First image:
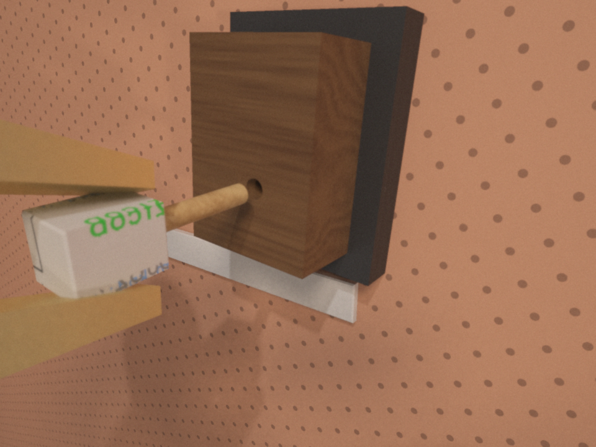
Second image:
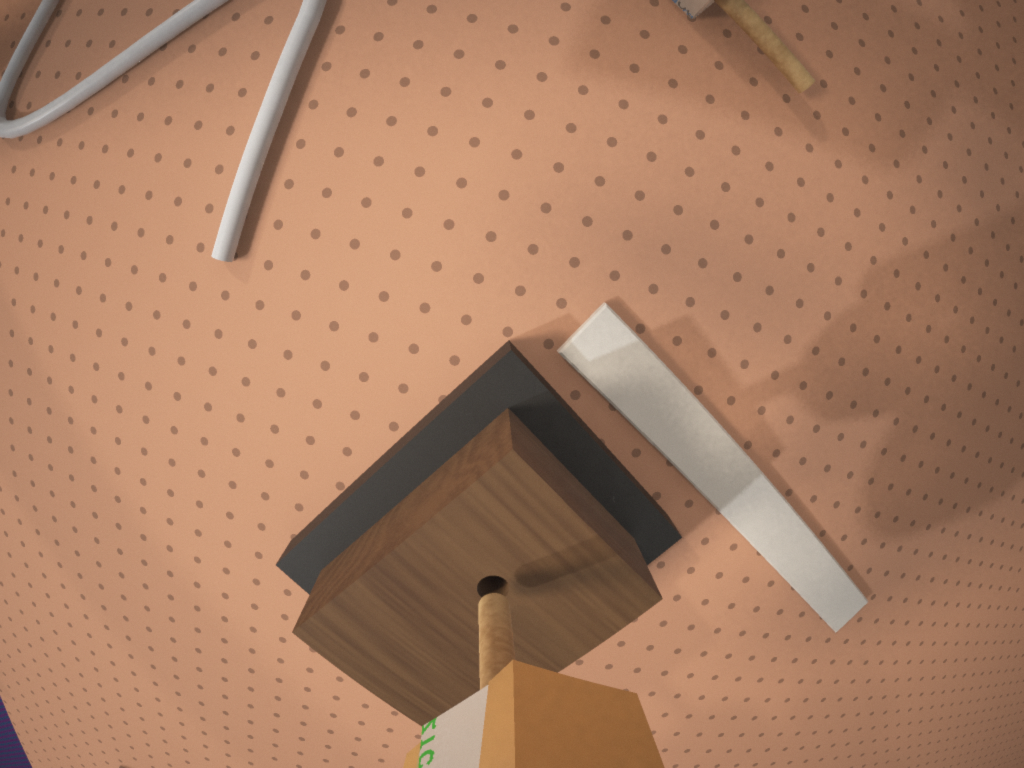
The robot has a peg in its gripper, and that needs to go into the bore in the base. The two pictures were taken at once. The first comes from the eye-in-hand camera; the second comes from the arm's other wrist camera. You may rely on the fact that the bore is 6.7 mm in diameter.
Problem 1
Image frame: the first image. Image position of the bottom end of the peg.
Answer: [240, 193]
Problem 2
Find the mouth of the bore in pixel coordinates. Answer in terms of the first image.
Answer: [254, 189]
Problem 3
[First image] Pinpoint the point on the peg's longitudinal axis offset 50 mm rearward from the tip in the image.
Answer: [71, 251]
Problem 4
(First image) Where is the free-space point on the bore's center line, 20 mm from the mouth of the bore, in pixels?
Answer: [204, 202]
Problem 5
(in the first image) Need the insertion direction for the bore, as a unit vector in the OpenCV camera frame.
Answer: [0.59, -0.24, 0.77]
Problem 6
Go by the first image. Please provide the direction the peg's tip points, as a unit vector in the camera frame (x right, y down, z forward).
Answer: [0.58, -0.29, 0.76]
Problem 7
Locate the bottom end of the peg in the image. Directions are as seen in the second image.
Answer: [494, 605]
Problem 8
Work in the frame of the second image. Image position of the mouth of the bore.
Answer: [493, 588]
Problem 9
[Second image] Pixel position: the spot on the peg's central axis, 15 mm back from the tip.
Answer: [497, 653]
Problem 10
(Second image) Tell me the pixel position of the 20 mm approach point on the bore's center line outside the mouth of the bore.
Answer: [494, 653]
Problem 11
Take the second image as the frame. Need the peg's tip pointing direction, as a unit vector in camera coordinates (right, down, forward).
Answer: [-0.06, -0.19, 0.98]
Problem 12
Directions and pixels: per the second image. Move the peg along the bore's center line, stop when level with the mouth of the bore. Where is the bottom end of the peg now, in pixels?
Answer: [493, 587]
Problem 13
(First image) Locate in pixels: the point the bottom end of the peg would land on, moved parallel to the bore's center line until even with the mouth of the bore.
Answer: [254, 189]
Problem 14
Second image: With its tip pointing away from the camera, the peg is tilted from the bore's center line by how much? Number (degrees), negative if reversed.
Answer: 3
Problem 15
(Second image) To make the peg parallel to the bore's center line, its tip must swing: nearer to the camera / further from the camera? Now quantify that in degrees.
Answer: nearer, 3°
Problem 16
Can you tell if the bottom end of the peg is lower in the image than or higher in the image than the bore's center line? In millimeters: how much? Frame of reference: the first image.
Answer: lower, 0.3 mm
